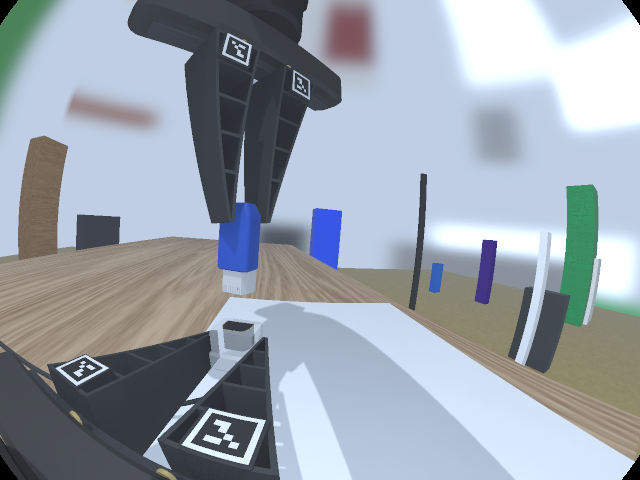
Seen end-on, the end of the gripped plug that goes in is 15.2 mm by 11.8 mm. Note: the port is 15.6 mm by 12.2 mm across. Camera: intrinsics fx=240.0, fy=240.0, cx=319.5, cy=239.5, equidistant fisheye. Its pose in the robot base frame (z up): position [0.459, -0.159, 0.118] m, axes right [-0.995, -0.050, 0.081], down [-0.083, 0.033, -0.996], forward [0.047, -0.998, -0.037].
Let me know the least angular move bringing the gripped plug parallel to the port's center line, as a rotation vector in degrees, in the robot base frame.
[1, 3, 0]
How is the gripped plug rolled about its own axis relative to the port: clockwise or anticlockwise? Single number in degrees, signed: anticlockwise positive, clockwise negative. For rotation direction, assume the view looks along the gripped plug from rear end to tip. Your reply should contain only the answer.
-7
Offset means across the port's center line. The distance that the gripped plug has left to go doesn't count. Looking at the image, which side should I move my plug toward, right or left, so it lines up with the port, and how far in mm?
Left, 1.2 mm
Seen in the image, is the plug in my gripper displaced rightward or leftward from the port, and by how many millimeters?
Rightward, 1.2 mm
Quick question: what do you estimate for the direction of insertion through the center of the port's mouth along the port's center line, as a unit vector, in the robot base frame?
[-0.05, 0.01, -1.00]
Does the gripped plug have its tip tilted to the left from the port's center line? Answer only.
Yes
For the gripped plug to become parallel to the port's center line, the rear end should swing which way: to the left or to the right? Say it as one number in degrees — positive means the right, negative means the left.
-2
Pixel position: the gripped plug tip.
(237, 291)
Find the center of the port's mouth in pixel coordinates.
(236, 326)
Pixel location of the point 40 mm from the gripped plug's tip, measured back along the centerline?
(241, 212)
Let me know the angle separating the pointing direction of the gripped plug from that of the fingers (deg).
5°
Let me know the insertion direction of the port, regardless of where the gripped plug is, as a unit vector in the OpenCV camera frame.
[-0.03, 1.00, 0.03]
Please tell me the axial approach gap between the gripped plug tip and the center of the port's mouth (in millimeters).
20.1 mm
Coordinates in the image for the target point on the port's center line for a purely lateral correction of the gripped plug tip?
(235, 290)
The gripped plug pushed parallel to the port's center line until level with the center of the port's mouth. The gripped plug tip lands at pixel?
(238, 327)
